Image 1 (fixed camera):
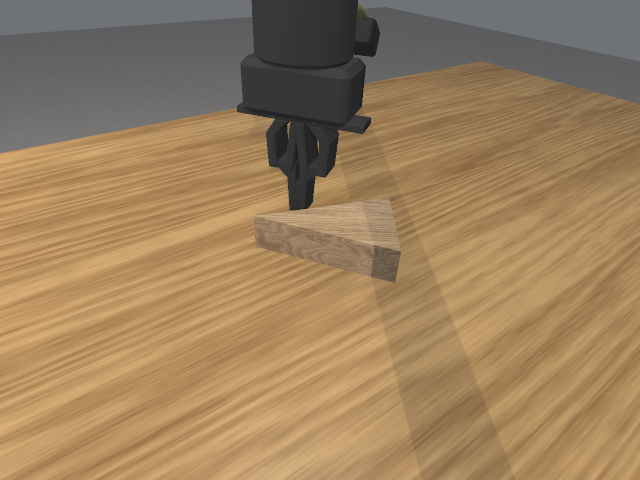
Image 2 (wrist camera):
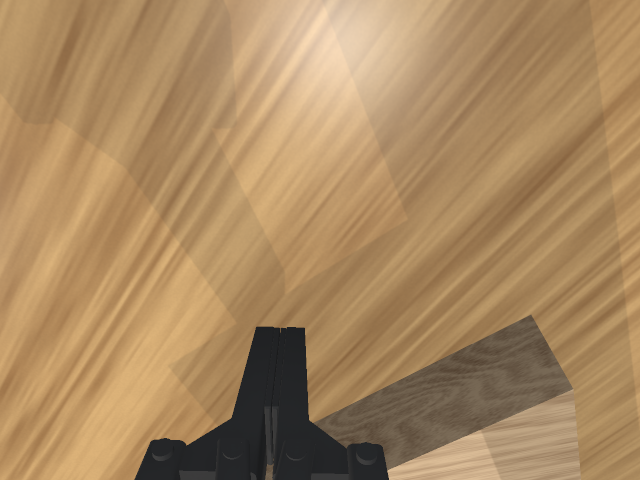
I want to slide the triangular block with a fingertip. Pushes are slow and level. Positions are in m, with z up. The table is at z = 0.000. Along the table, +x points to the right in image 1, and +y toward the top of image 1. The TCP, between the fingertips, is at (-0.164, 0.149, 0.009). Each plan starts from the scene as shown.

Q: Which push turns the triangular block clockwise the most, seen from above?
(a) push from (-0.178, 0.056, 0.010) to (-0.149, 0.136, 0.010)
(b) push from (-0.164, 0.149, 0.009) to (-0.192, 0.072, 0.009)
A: (a)

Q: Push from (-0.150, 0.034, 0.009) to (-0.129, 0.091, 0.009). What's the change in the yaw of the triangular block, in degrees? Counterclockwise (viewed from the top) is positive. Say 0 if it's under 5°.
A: 0

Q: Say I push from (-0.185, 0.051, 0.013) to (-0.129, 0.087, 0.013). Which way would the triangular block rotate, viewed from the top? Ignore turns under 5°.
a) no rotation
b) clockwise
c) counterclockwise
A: a

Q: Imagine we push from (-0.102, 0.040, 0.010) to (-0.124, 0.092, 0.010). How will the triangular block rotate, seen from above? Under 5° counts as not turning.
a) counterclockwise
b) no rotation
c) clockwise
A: a

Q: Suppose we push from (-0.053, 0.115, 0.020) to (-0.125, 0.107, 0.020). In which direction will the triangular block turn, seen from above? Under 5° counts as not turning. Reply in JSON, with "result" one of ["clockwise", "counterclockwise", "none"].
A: {"result": "counterclockwise"}

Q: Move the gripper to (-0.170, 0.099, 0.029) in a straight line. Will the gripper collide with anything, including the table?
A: Yes.

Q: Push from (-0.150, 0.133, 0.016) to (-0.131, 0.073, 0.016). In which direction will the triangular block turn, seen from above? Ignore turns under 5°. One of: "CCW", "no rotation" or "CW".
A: CCW

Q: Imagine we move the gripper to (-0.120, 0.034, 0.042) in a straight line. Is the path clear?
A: No.

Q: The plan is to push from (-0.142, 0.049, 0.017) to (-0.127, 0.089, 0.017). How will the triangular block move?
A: It slides along with almost no turn.
